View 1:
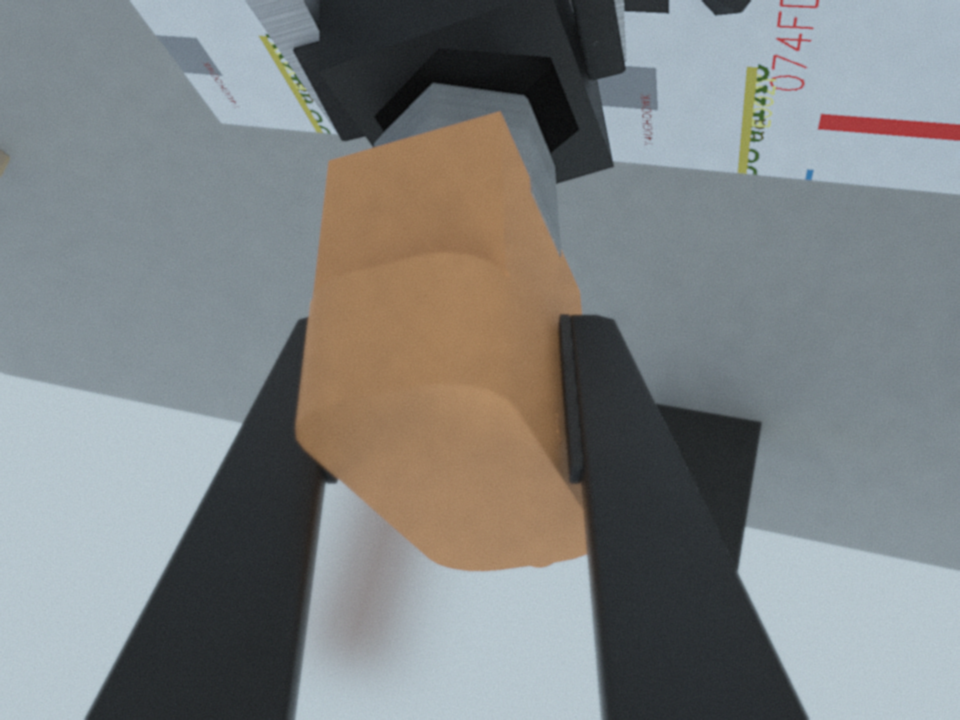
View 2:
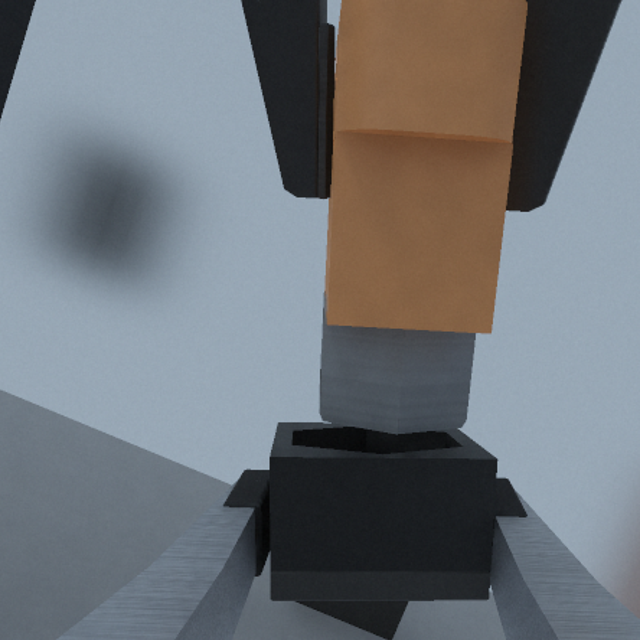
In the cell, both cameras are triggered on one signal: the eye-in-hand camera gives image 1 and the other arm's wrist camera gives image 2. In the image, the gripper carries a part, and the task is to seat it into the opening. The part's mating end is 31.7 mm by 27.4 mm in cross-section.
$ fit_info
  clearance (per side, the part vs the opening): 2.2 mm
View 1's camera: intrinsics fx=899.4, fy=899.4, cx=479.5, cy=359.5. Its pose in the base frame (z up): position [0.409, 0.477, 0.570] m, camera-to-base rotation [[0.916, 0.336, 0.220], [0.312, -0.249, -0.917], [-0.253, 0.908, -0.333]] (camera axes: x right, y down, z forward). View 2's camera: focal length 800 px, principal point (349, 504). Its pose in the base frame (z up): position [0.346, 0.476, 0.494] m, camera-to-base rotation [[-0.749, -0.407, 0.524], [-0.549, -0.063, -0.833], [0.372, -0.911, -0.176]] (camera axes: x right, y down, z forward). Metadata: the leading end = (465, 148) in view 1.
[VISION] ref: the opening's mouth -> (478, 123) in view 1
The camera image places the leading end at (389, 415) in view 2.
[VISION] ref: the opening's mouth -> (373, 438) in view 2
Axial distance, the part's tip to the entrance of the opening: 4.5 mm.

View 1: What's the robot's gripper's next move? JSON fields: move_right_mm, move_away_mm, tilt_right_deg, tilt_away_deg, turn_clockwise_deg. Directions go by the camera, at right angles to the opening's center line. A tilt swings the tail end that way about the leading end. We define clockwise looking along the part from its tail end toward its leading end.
{"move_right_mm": 2.7, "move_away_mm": -1.1, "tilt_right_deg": 4, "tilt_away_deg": 5, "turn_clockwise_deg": -1}
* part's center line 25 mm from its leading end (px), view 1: (465, 259)
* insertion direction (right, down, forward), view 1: [-0.08, -0.87, 0.48]
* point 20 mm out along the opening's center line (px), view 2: (376, 333)
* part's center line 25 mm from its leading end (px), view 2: (399, 283)
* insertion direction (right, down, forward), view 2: [-0.02, 0.97, 0.23]
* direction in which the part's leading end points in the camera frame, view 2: [-0.06, 0.94, 0.33]
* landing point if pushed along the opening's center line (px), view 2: (388, 438)
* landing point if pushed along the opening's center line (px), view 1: (464, 129)
